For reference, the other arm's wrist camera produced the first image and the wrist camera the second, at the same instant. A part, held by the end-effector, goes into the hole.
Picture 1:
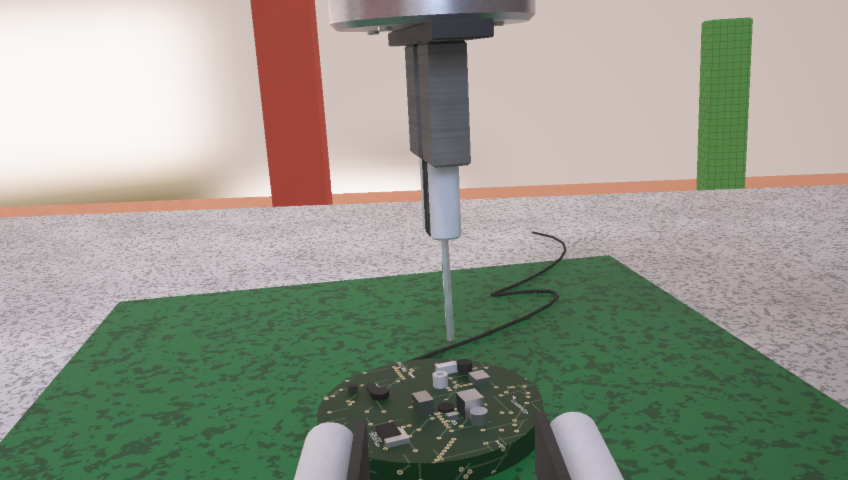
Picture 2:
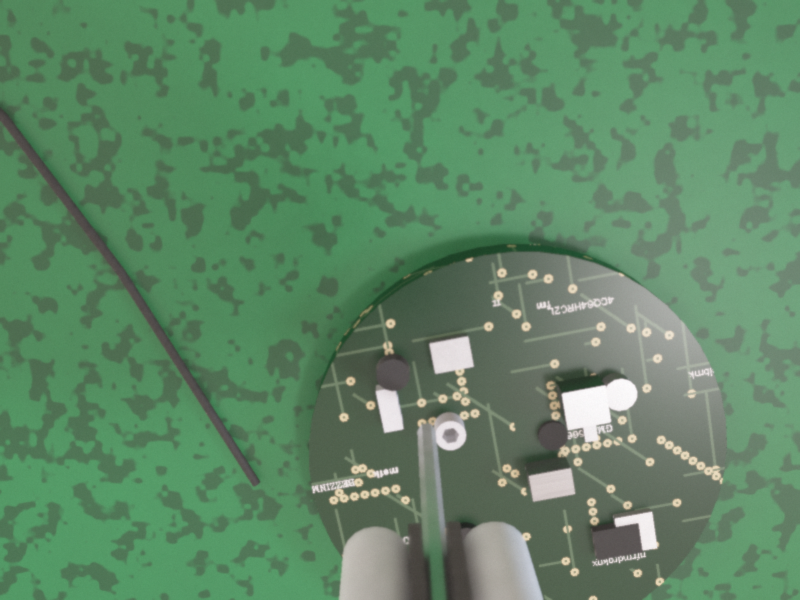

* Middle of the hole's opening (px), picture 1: (440, 374)
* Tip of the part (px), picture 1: (450, 339)
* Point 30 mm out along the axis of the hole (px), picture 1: (436, 305)
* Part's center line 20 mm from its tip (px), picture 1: (447, 294)
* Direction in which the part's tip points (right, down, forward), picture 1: [0.07, 0.97, 0.23]
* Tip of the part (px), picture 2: (426, 430)
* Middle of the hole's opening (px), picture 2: (450, 435)
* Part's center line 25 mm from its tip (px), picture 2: (430, 488)
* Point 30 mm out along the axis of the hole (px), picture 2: (461, 501)
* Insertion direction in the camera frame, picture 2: [-0.01, -0.24, 0.97]
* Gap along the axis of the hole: 12 mm
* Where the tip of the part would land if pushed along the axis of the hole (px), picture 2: (424, 407)
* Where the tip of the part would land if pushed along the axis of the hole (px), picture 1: (451, 367)
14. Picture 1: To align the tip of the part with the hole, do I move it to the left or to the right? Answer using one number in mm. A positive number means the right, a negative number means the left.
-5
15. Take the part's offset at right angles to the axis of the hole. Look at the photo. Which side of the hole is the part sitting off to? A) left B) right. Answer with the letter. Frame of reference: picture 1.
B
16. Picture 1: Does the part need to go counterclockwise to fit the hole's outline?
Yes
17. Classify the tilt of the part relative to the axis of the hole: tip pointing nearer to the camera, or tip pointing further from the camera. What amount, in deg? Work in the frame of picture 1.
0°
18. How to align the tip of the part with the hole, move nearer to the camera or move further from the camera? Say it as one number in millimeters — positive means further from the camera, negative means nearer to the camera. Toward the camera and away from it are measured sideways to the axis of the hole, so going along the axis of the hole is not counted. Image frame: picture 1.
-6
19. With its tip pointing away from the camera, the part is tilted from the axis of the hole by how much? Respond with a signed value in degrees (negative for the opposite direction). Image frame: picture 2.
0
